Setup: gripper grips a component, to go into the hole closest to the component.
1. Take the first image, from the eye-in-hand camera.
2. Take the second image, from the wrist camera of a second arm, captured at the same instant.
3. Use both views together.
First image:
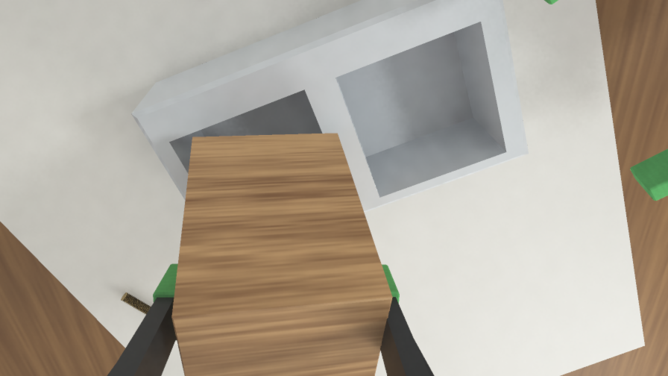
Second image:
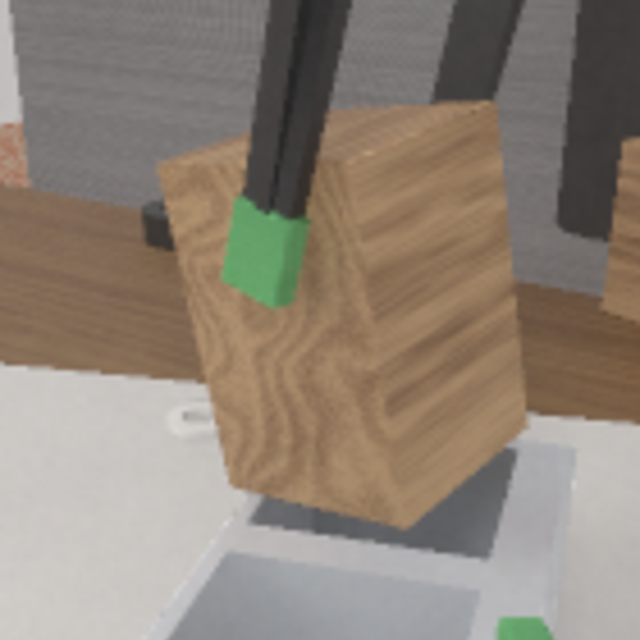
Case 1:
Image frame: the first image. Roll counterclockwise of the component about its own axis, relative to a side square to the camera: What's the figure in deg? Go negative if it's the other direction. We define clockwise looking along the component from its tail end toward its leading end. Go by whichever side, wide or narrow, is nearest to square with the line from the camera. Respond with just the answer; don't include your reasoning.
-3.7

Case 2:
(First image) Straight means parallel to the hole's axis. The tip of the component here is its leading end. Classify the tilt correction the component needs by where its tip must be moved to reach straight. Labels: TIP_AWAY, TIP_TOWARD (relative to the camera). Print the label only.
TIP_AWAY

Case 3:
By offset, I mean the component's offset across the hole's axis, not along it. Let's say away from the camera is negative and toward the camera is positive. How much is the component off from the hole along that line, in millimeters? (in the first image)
-2.9 mm

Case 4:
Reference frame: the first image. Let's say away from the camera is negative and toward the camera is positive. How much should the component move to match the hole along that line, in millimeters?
+2.9 mm

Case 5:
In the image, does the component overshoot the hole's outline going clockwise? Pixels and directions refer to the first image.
Yes.

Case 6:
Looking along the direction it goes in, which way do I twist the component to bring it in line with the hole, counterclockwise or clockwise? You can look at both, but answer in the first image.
Twist it 23.0° counterclockwise.

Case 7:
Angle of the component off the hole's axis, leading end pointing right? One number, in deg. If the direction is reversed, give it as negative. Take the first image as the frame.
-5.7
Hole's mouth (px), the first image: [266, 176]
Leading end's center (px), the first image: [267, 190]
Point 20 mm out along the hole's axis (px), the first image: [264, 203]
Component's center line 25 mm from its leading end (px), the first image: [272, 237]
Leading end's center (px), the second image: [380, 458]
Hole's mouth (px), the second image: [391, 484]
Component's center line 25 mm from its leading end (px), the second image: [363, 357]
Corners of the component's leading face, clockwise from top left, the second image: [230, 488], [359, 402], [528, 428], [407, 530]
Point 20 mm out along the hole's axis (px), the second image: [395, 405]
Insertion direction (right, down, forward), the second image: [-0.02, 0.90, 0.44]
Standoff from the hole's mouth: 6.0 mm
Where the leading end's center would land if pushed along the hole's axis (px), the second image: [379, 481]
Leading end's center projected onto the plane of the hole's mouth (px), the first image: [268, 183]

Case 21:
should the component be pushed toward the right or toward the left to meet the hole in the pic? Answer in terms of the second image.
toward the right

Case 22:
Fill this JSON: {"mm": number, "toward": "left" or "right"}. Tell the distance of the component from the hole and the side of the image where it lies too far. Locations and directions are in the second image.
{"mm": 2.9, "toward": "left"}
